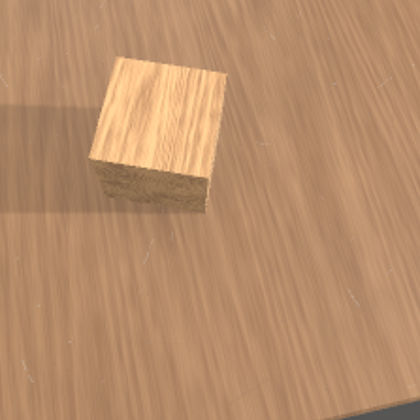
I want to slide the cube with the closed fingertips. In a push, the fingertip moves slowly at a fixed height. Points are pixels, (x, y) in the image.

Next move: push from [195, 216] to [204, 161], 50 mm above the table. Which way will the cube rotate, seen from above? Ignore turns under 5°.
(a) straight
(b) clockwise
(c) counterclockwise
c
